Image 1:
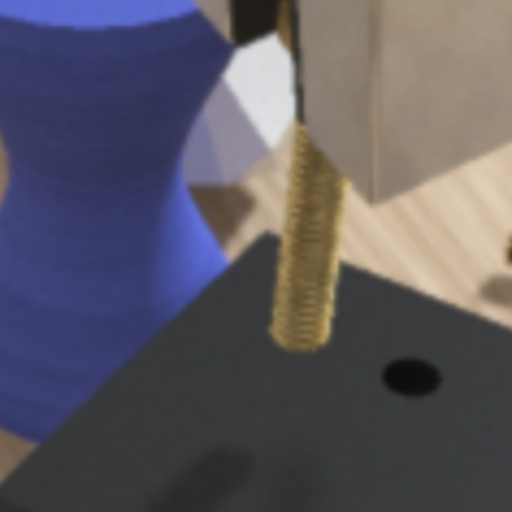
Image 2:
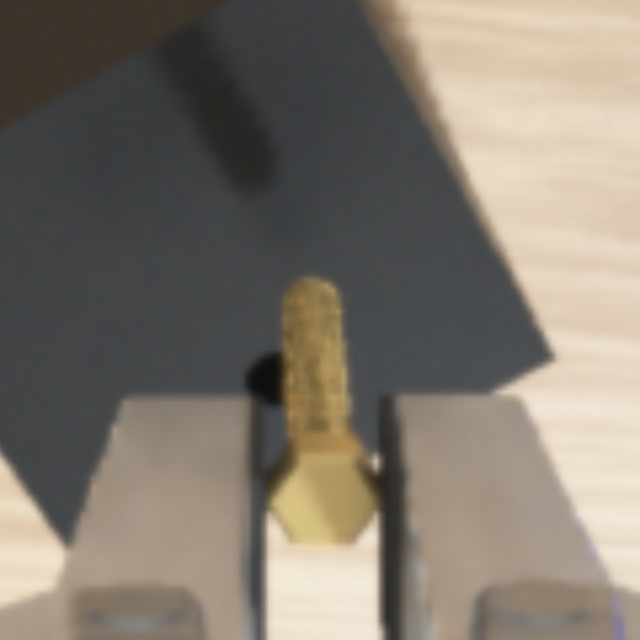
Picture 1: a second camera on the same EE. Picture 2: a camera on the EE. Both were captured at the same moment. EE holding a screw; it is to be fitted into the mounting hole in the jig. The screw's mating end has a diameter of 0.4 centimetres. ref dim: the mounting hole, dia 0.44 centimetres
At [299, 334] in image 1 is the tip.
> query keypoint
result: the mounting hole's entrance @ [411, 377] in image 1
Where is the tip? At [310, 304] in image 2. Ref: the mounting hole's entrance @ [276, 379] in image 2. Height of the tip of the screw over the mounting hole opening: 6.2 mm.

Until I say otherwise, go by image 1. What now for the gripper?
Tilt the screw's back end 3° left and 5° away from the camera, pivoting on its tip. Shift the screw 8.1 mm right and 3.7 mm away from the camera. Then guide it straight in.
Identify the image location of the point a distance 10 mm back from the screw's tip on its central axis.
[313, 224]
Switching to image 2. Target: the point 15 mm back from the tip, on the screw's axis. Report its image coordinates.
[317, 406]
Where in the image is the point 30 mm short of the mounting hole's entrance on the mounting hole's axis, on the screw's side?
[337, 598]
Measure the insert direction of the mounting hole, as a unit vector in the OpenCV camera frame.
[-0.11, -0.48, 0.87]
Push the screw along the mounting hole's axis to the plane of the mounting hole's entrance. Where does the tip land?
[298, 266]
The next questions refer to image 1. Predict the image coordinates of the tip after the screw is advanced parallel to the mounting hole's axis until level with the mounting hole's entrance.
[296, 402]
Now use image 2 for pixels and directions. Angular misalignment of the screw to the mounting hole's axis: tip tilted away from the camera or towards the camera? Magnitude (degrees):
2° away
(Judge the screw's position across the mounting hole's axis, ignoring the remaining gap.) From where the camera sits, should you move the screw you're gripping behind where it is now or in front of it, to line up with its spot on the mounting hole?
Behind
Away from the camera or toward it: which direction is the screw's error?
Toward the camera.
